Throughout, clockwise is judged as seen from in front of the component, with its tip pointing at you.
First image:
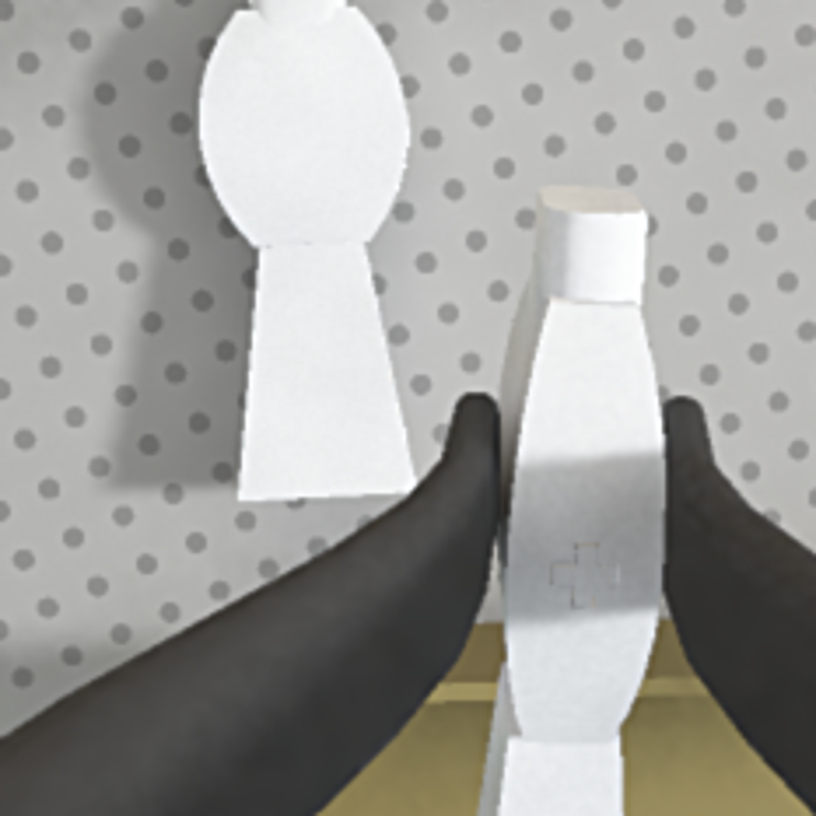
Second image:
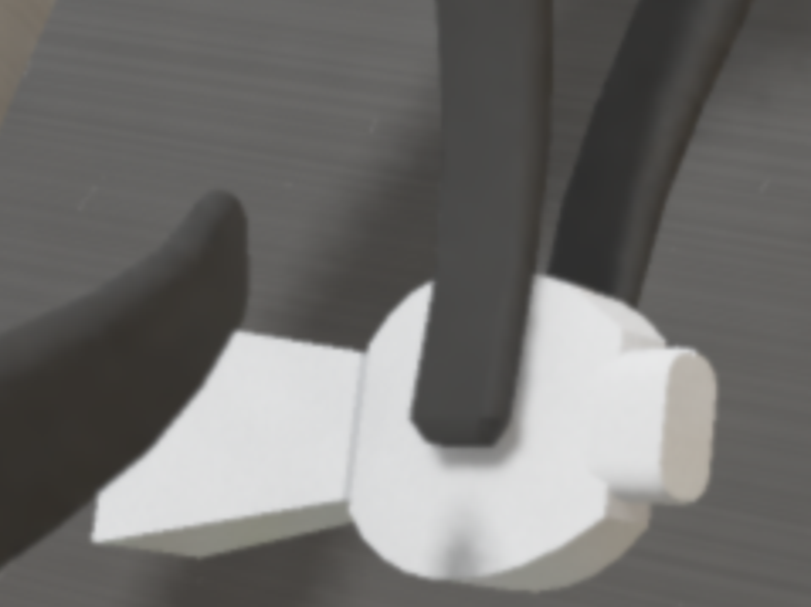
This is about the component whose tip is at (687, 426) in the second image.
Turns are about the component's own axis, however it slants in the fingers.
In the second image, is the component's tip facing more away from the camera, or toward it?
toward
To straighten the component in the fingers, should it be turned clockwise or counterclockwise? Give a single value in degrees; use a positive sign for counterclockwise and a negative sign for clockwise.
-4
